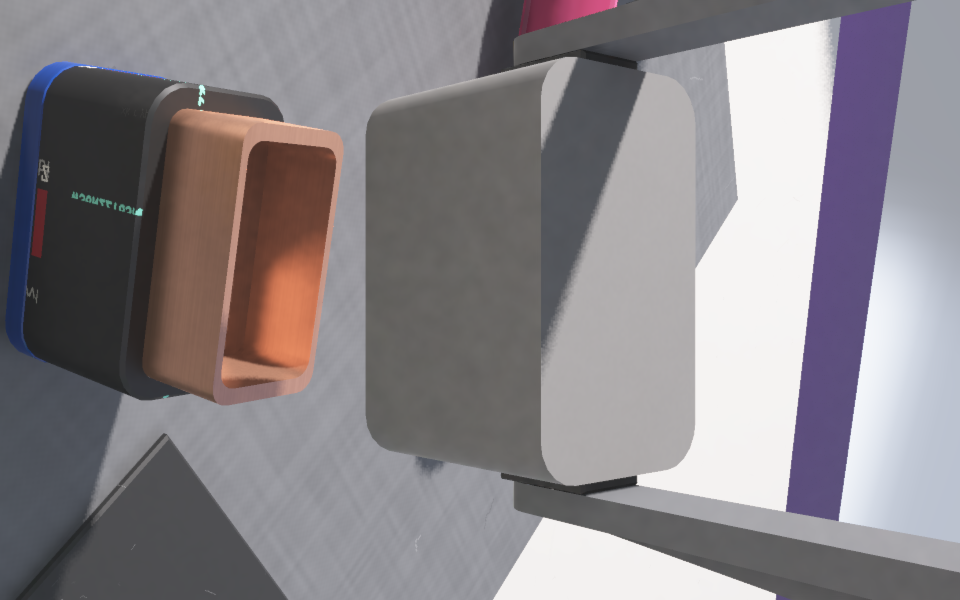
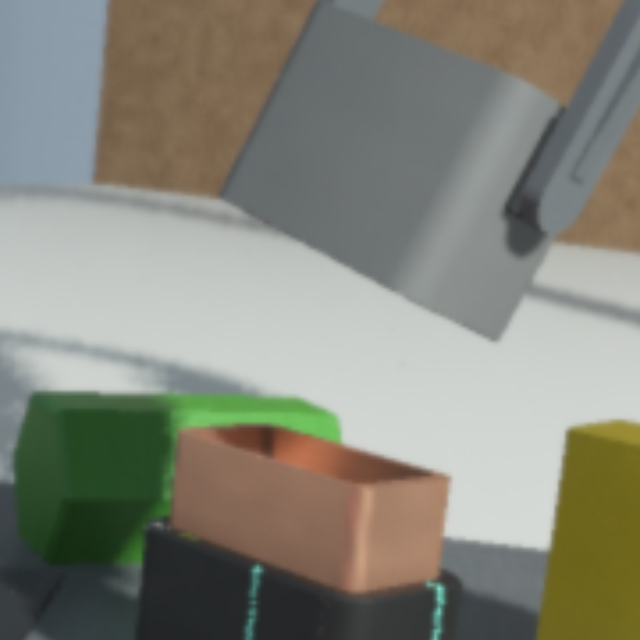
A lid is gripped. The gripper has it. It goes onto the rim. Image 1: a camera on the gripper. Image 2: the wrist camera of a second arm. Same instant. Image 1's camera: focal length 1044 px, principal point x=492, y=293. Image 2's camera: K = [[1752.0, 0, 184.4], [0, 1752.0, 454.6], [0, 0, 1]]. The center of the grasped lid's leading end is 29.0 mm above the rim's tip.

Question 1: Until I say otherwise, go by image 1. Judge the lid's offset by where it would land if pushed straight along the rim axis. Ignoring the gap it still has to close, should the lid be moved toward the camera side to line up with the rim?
No
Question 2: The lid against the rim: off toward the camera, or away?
toward the camera
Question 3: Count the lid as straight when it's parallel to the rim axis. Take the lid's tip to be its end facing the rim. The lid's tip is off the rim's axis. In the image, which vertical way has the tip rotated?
Down
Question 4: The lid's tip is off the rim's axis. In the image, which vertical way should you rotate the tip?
Up
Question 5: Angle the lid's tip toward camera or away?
toward
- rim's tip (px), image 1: x=280, y=265
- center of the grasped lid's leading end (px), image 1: x=443, y=276
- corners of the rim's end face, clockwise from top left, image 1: x=246, y=120, x=346, y=133, x=310, y=390, x=210, y=408
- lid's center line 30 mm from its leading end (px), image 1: x=608, y=272
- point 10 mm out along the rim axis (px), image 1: x=331, y=280
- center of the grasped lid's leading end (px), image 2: x=353, y=268
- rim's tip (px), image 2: x=310, y=452
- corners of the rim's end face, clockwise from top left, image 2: x=169, y=429, x=265, y=421, x=459, y=478, x=363, y=489
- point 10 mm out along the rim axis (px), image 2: x=317, y=388
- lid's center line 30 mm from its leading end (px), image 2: x=450, y=82
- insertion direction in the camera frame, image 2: [-0.10, 0.97, 0.21]
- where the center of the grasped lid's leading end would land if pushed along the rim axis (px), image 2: x=331, y=459
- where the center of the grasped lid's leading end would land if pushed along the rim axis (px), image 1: x=285, y=235
